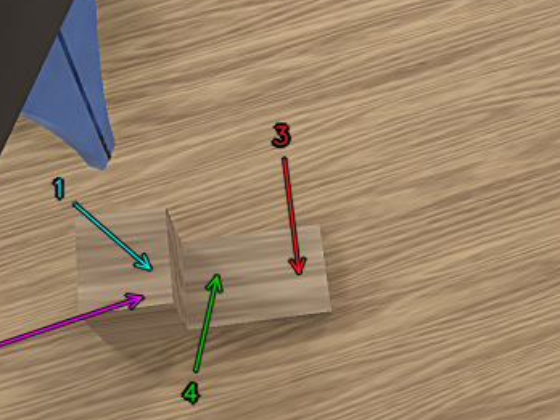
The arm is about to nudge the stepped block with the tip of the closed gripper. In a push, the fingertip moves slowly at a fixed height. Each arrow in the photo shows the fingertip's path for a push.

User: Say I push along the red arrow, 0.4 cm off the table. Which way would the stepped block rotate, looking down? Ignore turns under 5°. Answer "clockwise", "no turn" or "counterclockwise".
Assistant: clockwise
